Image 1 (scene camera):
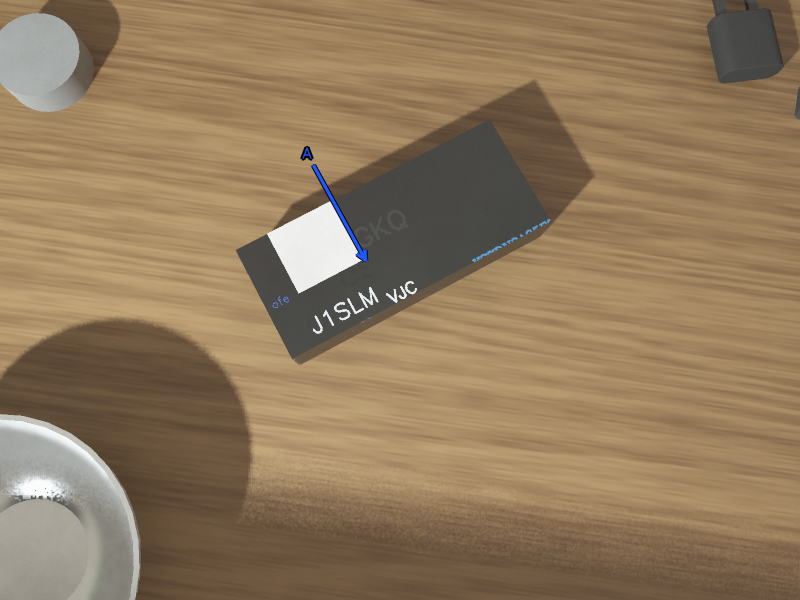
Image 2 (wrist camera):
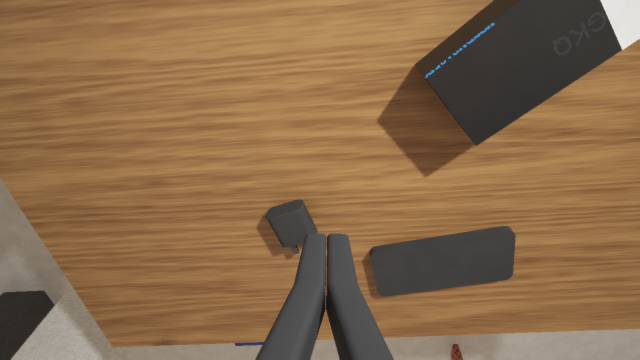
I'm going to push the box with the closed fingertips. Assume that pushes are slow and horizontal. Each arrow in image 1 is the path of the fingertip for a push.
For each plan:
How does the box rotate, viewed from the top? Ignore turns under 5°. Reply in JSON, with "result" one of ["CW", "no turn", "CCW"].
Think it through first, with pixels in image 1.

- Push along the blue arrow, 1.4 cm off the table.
Center of mass: (394, 243)
Path: (313, 166) to (365, 259)
Looking along the push, its line passes 2.1 cm right of the center of mass.
Pushing on the right turns it counterclockwise.
Answer: {"result": "CCW"}
